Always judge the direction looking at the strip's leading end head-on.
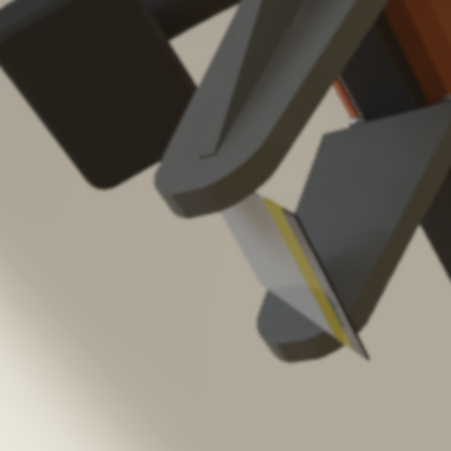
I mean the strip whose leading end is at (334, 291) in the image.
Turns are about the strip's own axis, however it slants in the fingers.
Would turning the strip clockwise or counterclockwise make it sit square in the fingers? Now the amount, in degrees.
Counterclockwise, 5 degrees
